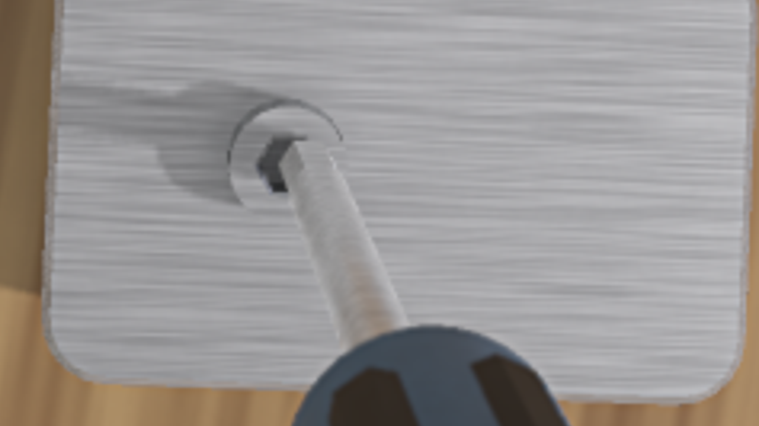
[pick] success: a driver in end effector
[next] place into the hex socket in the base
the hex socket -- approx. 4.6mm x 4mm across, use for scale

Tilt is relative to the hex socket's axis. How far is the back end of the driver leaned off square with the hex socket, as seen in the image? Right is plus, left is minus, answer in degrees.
3°
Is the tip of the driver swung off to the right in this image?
No.
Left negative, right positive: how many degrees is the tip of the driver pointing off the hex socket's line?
-3°
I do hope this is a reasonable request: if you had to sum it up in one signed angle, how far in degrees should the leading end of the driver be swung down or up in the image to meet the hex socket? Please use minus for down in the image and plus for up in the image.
-5°
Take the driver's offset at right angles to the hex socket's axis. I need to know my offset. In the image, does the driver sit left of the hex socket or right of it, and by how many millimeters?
Right of it, 1.3 mm
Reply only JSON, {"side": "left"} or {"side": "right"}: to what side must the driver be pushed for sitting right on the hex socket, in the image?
{"side": "left"}
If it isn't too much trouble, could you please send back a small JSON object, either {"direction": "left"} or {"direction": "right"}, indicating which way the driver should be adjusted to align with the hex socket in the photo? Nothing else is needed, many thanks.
{"direction": "left"}
